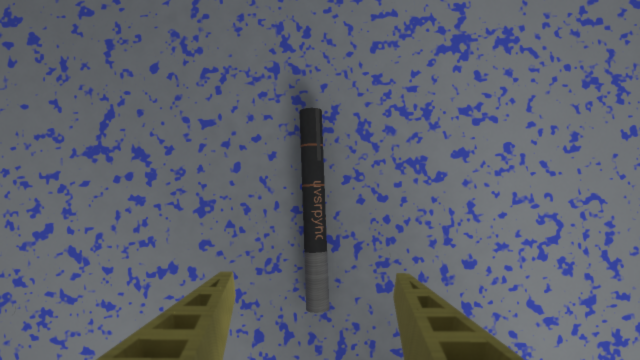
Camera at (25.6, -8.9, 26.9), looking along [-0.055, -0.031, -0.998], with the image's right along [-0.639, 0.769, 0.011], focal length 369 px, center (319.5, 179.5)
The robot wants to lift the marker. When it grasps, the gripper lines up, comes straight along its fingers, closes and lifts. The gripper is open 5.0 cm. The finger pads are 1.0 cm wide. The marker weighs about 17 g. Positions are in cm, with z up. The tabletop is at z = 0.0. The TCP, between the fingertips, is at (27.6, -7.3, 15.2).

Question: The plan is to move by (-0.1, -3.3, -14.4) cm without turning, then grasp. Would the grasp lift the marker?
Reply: No

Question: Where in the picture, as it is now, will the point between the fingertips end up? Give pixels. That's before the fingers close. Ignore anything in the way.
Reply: (280, 207)

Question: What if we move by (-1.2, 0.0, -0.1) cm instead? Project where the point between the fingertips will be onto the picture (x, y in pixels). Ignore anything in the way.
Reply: (339, 253)

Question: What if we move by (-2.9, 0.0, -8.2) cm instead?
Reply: (349, 208)

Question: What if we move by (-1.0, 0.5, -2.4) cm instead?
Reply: (340, 258)
